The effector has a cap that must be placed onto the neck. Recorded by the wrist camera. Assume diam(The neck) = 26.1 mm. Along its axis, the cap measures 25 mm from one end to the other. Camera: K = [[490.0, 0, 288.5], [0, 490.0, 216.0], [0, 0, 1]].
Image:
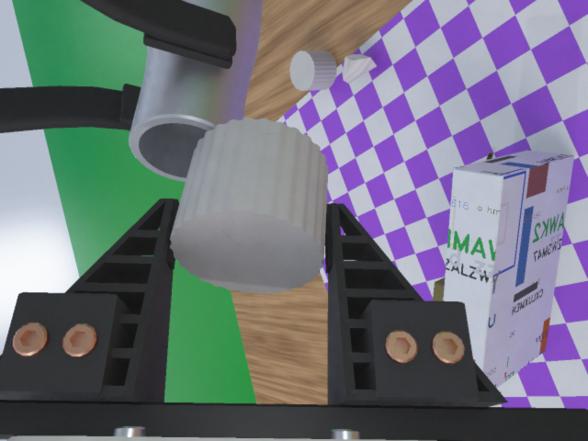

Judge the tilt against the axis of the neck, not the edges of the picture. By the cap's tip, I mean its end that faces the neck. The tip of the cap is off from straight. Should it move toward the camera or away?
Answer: toward
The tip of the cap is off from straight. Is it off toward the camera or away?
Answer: away
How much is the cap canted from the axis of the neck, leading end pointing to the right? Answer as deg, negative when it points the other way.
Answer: 4
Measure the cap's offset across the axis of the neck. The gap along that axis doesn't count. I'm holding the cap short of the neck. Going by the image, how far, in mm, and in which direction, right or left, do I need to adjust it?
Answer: 18 mm, left
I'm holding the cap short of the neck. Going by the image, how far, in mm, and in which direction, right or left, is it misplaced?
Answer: 18 mm, right
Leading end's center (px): [260, 169]
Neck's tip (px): [184, 153]
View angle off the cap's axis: 48 degrees
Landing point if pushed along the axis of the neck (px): [261, 161]
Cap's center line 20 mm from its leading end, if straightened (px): [254, 243]
